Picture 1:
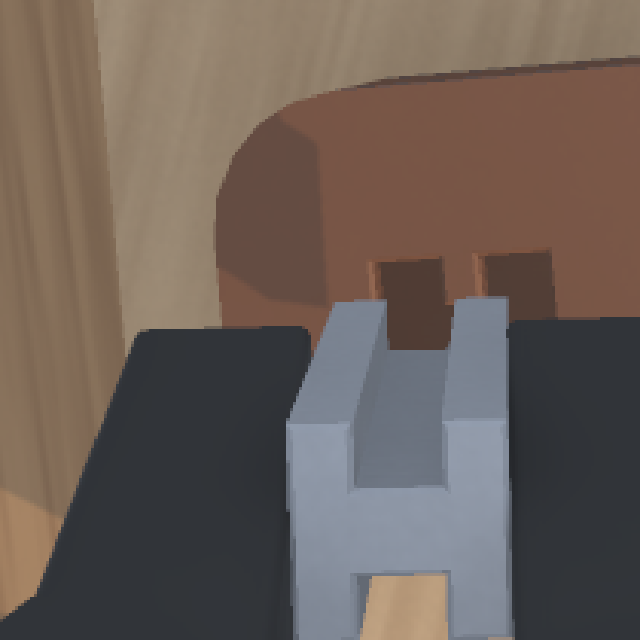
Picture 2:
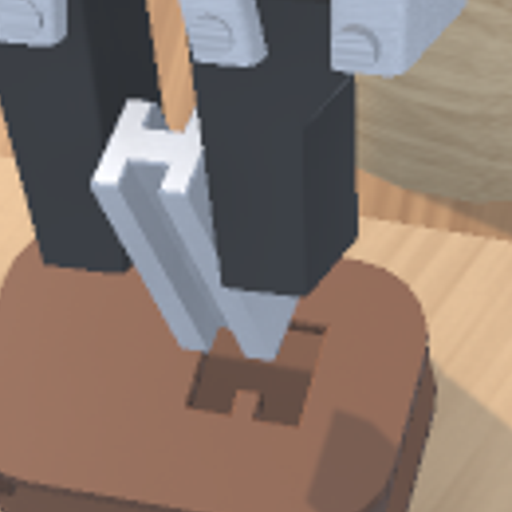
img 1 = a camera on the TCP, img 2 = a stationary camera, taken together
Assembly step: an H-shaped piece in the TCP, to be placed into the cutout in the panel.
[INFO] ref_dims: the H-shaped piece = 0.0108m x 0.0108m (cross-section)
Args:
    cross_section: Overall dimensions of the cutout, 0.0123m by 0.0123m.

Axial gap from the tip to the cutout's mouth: 11.5 mm
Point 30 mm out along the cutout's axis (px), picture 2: (223, 223)
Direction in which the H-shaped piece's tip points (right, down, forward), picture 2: [0.23, 0.58, 0.78]
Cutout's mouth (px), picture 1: (466, 347)
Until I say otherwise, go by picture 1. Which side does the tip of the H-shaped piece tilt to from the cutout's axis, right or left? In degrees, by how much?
Left, 12 deg
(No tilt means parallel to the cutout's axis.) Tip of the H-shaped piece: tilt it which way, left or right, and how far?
12° to the right
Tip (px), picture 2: (245, 314)
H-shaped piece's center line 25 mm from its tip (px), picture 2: (171, 174)
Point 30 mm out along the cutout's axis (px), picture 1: (341, 453)
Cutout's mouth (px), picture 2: (257, 366)
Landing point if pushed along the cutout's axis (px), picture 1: (465, 348)
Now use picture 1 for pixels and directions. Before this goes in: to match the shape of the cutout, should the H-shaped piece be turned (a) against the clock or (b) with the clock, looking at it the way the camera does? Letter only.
a
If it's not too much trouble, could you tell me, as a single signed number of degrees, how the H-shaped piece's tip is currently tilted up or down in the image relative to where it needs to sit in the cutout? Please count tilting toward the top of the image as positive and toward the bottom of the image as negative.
+2°
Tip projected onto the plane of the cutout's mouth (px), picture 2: (258, 366)
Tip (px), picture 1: (423, 383)
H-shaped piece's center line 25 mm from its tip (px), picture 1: (404, 503)
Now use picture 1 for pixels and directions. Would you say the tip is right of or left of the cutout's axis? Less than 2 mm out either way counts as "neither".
neither
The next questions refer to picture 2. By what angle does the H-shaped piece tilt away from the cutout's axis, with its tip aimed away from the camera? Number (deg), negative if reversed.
-8
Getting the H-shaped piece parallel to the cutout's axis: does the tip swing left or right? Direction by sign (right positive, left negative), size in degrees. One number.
-9
